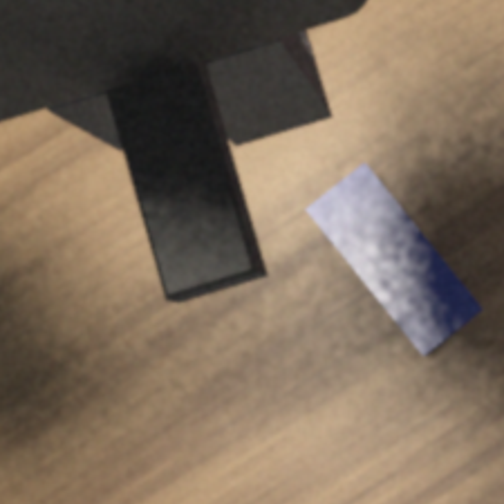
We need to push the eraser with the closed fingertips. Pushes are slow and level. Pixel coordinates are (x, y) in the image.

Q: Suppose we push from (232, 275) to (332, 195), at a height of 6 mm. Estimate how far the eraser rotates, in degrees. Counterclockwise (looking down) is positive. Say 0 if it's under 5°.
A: -24
